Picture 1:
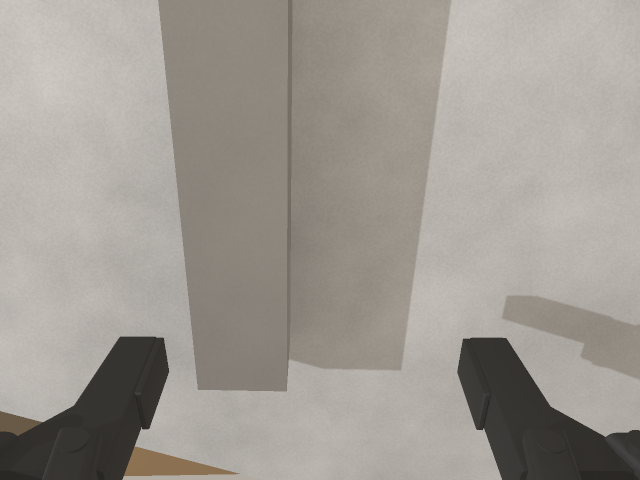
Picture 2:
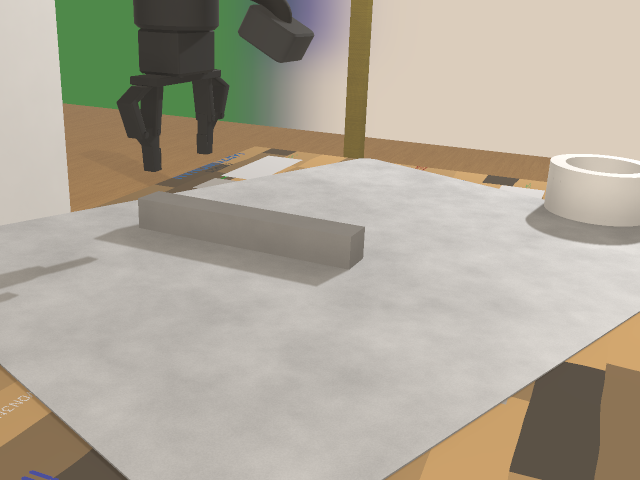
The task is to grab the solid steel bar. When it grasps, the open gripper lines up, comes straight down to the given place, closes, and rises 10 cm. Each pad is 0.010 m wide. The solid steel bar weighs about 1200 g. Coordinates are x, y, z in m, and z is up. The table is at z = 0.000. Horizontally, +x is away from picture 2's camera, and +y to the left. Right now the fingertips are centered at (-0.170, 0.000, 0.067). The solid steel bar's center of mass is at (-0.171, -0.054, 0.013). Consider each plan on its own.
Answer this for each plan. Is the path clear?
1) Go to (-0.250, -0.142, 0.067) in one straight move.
Yes
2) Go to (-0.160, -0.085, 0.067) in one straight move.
Yes
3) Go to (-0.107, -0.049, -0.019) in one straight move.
No
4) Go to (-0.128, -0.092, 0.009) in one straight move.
No
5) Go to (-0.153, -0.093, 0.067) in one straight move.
Yes
